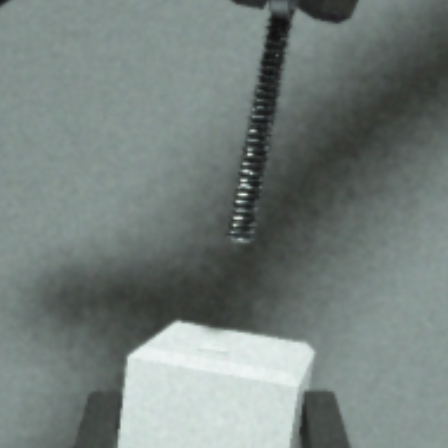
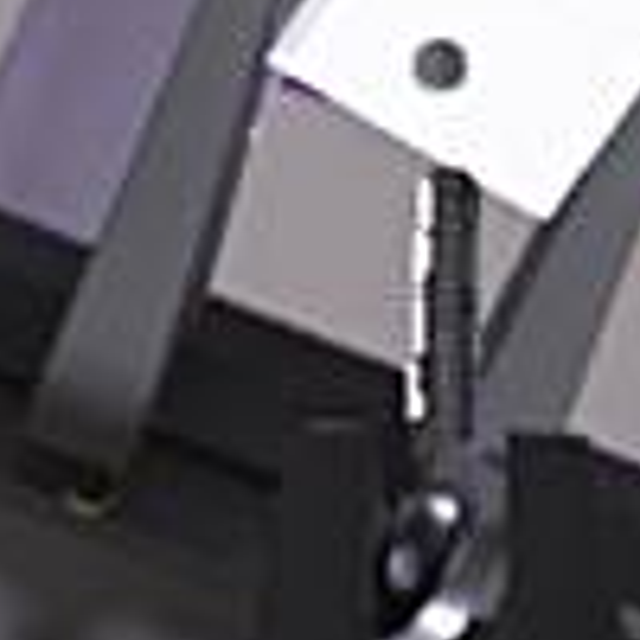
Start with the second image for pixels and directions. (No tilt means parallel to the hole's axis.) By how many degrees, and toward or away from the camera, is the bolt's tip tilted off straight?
9 degrees, toward the camera.
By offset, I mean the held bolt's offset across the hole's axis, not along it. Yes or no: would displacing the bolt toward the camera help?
Yes
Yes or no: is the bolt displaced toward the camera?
No
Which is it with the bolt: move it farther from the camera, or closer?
Move it closer to the camera, 1.8 mm.
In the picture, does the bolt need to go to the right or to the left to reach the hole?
It needs to go to the left.
